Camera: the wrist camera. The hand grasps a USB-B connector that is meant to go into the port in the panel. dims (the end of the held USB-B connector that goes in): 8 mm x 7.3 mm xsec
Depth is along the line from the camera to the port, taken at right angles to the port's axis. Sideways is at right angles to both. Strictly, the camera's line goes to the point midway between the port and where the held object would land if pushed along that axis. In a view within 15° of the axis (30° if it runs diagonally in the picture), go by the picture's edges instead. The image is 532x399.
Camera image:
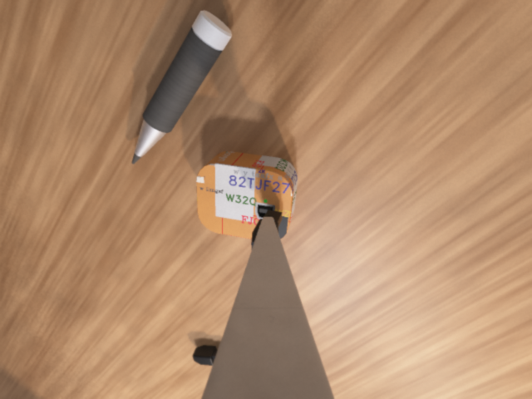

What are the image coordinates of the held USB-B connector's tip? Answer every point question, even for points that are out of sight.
(275, 216)
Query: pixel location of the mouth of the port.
(264, 211)
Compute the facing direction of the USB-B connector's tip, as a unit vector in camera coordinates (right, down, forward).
[0.27, -0.49, 0.83]
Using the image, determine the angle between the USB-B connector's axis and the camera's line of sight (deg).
36
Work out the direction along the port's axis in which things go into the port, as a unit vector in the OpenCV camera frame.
[0.21, -0.43, 0.88]
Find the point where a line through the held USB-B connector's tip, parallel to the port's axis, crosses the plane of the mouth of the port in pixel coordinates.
(276, 214)
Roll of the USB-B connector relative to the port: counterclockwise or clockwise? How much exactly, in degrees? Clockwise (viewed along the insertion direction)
4 deg counterclockwise
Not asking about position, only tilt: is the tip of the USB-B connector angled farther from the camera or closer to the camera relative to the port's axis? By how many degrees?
Can't tell exactly from this view: probably between 22 deg closer and 10 deg farther. I'd look again from closer, or from another side.
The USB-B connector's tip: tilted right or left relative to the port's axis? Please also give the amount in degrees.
Hard to tell from this view: probably between 12 deg left and 19 deg right. I'd look again from closer, or from another side.
